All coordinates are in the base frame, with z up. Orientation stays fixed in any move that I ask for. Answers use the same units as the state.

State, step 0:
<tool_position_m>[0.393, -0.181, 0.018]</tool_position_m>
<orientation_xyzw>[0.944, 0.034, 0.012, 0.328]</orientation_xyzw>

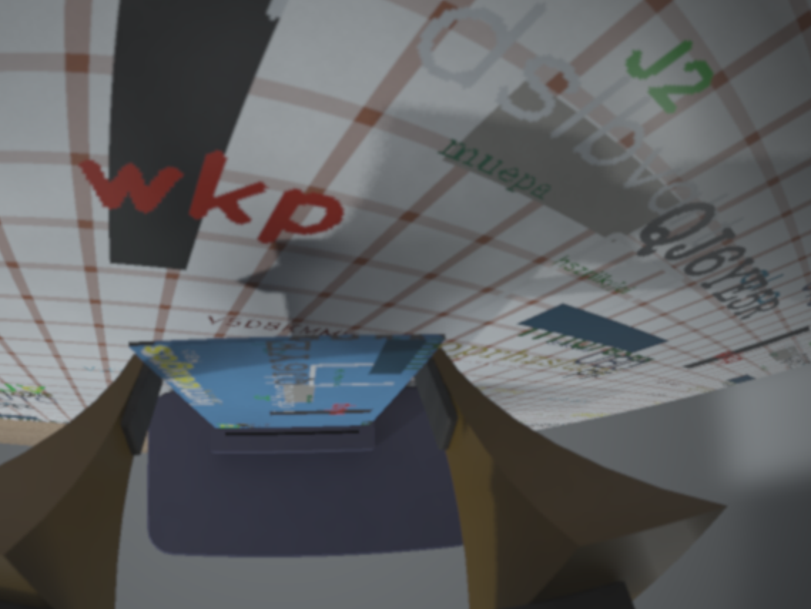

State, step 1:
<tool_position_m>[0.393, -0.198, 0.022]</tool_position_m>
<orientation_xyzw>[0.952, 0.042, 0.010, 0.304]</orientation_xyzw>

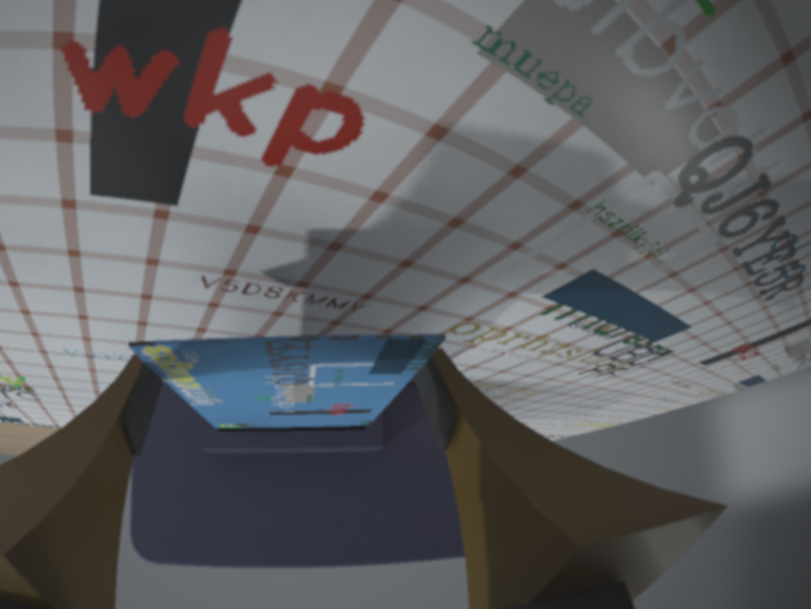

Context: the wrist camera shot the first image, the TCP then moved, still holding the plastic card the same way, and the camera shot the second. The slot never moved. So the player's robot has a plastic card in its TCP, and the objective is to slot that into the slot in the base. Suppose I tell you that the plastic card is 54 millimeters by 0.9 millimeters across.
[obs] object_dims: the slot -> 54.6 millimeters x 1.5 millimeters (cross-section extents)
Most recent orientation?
[0.952, 0.042, 0.010, 0.304]
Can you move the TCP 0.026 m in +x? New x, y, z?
[0.419, -0.198, 0.022]
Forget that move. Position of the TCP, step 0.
[0.393, -0.181, 0.018]
